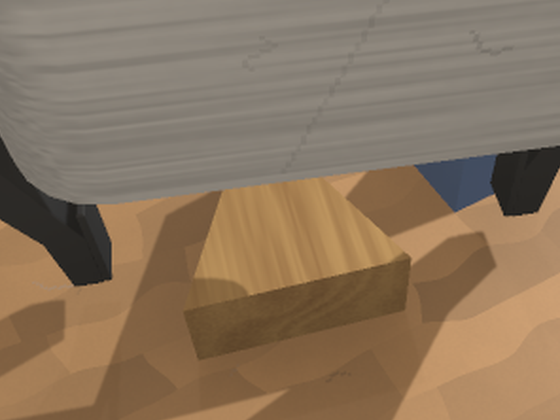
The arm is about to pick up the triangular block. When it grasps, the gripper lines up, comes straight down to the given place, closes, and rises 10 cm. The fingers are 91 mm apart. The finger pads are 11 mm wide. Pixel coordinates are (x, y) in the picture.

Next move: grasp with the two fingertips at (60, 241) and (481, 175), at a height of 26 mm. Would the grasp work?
No
